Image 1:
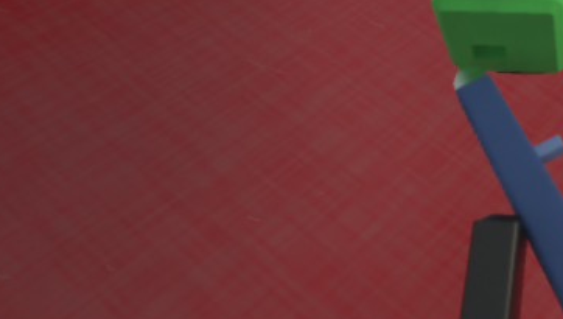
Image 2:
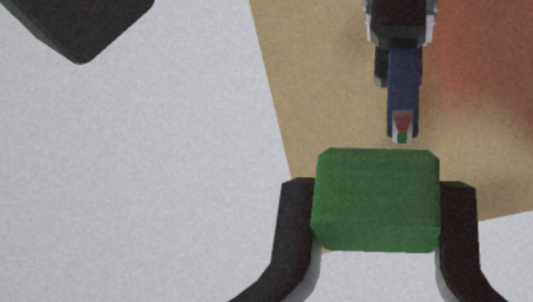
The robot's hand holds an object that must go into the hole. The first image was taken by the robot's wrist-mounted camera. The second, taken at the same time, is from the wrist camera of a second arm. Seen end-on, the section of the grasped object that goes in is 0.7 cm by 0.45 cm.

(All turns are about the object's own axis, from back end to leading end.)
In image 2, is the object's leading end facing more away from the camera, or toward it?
Toward
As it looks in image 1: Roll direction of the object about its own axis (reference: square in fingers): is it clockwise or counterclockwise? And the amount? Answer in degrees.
0°
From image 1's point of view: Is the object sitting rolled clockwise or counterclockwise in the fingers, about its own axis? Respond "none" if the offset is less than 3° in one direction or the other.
none
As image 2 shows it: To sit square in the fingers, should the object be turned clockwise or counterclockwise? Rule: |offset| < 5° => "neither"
neither
